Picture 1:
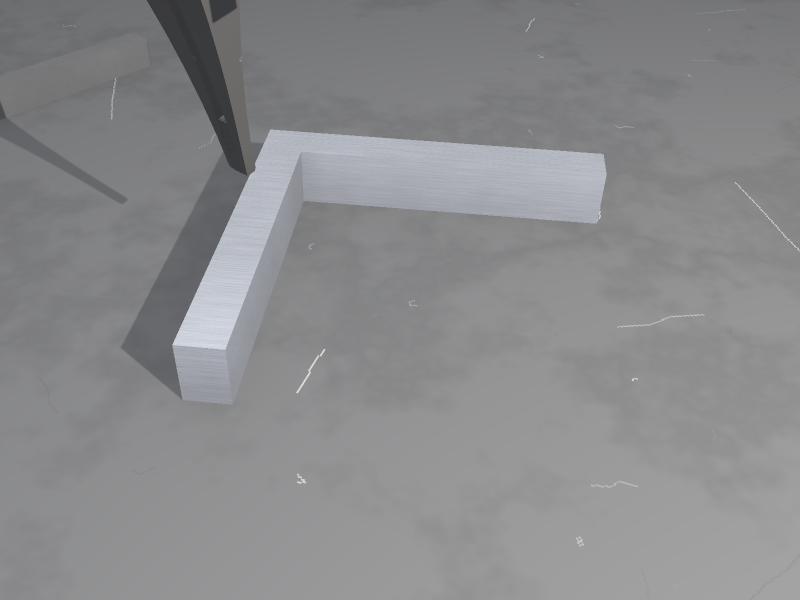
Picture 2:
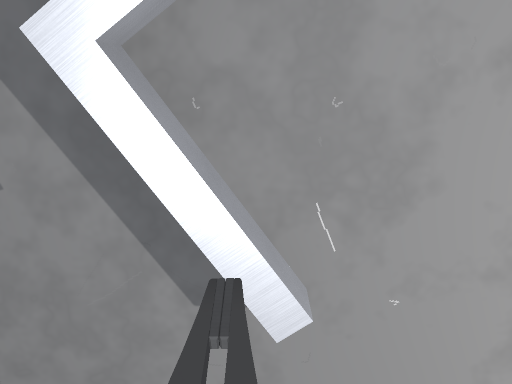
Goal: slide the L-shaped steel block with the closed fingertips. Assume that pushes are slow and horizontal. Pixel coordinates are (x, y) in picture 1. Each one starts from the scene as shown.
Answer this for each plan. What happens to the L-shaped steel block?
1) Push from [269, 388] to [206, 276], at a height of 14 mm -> It slides, and turns clockwise by about 15° (seen from above).
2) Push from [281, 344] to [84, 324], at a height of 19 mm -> It slides, and turns clockwise by about 25° (seen from above).
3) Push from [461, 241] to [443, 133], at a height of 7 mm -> It slides, and turns counterclockwise by about 30° (seen from above).
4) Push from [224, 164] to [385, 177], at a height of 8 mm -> It slides, and turns clockwise by about 25° (seen from above).
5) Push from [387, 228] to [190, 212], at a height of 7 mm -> It slides along with almost no turn.
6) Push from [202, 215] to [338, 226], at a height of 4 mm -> It slides along with almost no turn.
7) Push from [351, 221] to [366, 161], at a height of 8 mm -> It slides along with almost no turn.
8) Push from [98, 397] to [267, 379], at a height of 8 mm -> It slides, and turns counterclockwise by about 10° (seen from above).
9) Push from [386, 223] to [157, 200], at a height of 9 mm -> It slides along with almost no turn.
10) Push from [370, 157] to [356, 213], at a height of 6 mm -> It slides along with almost no turn.
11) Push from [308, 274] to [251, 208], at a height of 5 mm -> It slides, and turns clockwise by about 25° (seen from above).
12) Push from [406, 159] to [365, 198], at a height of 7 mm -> It slides along with almost no turn.
